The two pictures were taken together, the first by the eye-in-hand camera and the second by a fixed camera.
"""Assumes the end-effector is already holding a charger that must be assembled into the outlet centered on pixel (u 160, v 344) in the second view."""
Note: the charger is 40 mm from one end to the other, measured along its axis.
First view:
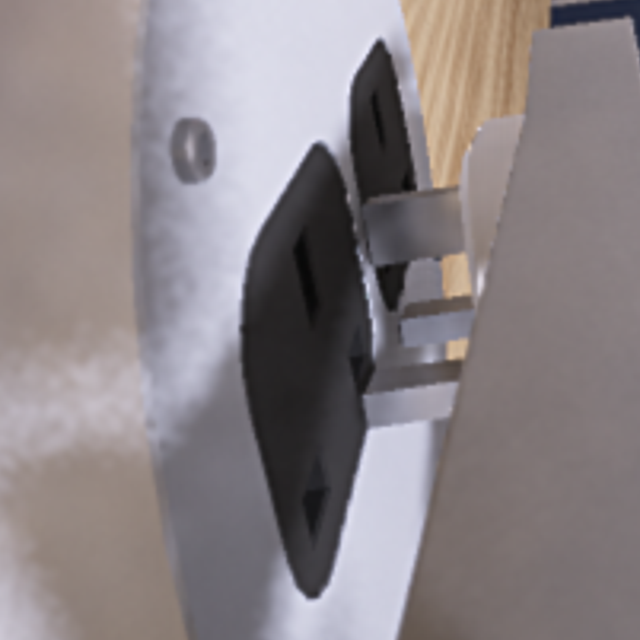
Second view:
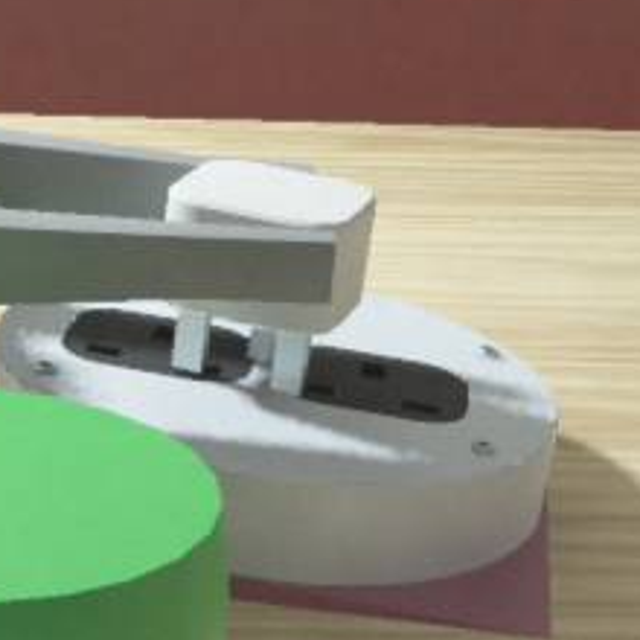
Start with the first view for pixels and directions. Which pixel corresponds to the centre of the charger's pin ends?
(376, 288)
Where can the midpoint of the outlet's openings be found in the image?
(323, 340)
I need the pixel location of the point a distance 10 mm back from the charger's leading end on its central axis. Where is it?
(451, 277)
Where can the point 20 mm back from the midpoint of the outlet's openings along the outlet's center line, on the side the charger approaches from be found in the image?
(508, 310)
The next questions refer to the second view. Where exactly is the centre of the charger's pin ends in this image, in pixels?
(250, 366)
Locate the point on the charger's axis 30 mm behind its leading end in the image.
(268, 234)
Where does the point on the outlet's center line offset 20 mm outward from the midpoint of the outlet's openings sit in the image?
(172, 258)
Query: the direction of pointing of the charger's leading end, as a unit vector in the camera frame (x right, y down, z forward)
[-0.09, 0.93, 0.35]
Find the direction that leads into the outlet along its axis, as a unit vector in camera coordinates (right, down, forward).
[-0.12, 0.93, 0.36]
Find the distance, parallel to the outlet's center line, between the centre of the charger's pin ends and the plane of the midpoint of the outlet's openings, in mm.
1.1 mm
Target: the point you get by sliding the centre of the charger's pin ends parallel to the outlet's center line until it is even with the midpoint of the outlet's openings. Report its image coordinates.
(250, 371)
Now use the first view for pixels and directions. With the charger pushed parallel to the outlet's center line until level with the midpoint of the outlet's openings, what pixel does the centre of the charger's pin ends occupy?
(367, 289)
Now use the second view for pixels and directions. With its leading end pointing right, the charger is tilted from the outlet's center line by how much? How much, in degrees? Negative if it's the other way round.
1
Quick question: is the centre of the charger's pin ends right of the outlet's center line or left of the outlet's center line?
Right
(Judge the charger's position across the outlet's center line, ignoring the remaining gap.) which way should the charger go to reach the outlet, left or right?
left
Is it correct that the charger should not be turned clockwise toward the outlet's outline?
Yes
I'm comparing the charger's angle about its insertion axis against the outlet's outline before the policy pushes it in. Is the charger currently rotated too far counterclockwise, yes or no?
No.
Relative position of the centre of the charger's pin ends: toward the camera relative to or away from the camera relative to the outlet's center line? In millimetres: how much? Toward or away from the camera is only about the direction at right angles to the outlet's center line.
Toward, 8.0 mm
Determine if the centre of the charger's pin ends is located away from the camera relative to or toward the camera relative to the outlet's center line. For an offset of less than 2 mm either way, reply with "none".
Toward
